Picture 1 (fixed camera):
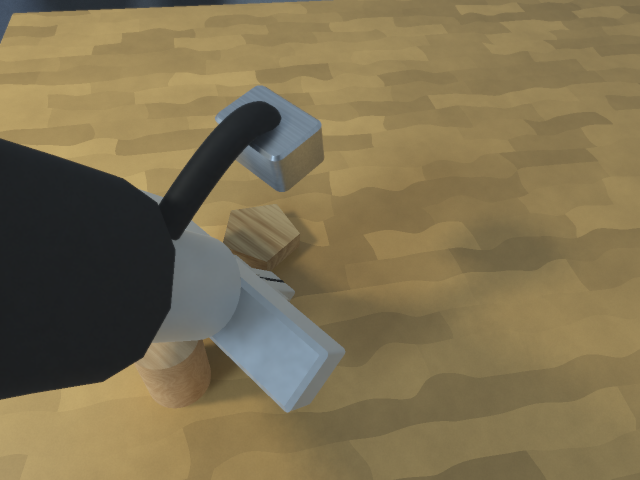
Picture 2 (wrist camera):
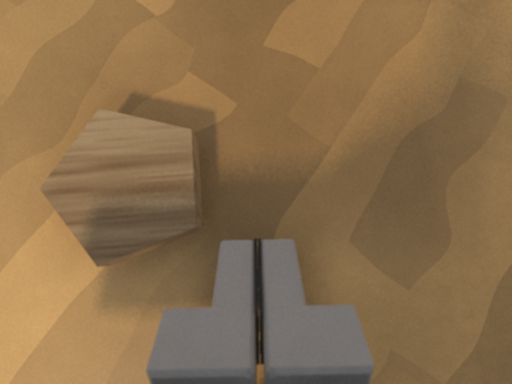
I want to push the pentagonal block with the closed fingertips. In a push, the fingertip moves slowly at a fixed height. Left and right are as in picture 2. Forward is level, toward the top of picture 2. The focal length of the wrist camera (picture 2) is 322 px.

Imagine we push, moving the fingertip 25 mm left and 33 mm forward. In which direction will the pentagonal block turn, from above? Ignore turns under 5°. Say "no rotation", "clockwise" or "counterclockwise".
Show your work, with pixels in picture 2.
The push goes from (257, 263) to (187, 168).
In picture 2, it goes mostly up.
The center of mass is at (132, 185).
The push's line passes right of the center of mass.
Pushing up, right of the center of mass, turns it counterclockwise.
Answer: counterclockwise
